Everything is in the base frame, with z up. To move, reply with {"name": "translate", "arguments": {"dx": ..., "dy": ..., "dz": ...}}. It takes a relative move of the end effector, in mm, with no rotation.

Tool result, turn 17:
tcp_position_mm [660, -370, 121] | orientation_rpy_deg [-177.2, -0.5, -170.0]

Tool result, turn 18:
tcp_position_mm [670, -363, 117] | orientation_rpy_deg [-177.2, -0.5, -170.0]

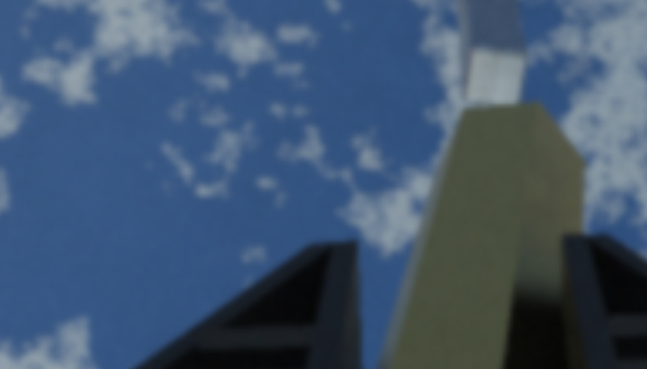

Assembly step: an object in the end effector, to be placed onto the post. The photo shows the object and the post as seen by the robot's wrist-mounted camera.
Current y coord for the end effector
-363
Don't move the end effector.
{"name": "translate", "arguments": {"dx": 0, "dy": 0, "dz": 0}}
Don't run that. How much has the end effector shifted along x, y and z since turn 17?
[10, 7, -4]
